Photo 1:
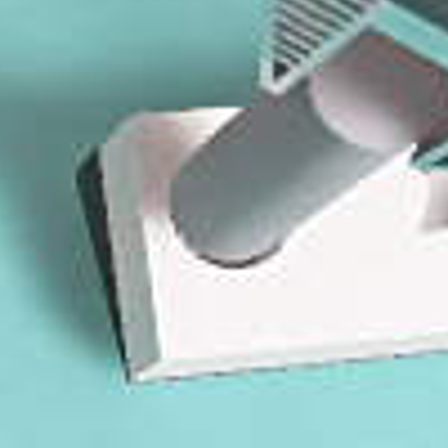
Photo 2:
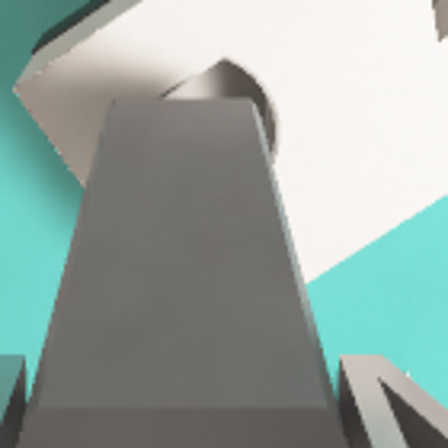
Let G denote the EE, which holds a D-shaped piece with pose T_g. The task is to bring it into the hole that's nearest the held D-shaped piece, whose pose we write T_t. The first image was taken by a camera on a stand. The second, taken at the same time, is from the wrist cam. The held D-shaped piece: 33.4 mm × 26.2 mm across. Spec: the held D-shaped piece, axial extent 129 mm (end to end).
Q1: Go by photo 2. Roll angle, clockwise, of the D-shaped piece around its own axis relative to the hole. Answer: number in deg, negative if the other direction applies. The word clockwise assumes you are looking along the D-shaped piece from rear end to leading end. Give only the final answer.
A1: 34
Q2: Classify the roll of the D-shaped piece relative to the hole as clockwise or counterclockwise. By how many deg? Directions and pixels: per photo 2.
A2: 34° clockwise
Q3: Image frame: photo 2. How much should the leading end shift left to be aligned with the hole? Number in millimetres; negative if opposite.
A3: -2.4
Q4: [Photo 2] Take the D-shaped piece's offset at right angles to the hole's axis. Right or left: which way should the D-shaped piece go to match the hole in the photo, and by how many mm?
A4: Right, 2.4 mm
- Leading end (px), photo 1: x=228, y=202
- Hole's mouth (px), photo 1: x=232, y=208
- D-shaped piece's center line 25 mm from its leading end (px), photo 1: x=253, y=182
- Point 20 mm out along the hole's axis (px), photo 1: x=252, y=192
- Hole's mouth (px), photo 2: x=194, y=134
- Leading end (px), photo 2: x=182, y=144
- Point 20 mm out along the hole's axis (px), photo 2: x=195, y=161
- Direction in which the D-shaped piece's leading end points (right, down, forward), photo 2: [0.00, -0.20, 0.98]
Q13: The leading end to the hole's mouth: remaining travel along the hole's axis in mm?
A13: Can't tell exactly at this size: roughly 0 to 13 mm. A closer look would settle it.
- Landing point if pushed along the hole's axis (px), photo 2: x=182, y=137
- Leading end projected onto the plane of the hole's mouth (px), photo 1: x=223, y=206
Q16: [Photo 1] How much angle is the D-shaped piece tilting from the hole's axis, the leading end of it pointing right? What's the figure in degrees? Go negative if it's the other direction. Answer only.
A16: 0
